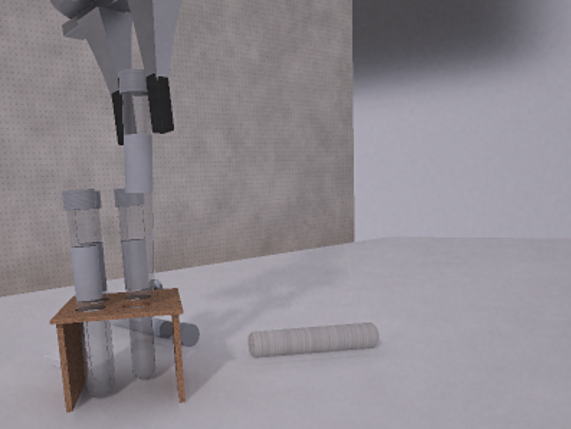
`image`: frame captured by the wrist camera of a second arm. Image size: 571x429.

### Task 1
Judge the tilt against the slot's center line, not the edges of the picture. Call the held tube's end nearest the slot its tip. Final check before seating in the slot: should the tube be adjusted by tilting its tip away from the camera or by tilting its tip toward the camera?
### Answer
It should be adjusted by tilting its tip 4.5° toward the camera.
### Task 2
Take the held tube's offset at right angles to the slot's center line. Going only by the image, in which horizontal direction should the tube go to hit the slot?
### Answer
Leftward
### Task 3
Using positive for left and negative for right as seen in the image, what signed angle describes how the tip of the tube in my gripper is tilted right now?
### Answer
3.4°
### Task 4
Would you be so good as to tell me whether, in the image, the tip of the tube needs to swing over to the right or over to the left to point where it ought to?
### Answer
It needs to swing 3.4° over to the right.
